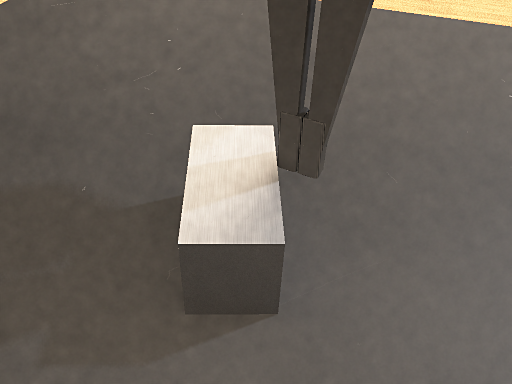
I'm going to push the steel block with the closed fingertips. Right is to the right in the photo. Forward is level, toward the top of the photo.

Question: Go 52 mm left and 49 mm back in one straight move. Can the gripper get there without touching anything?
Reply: No
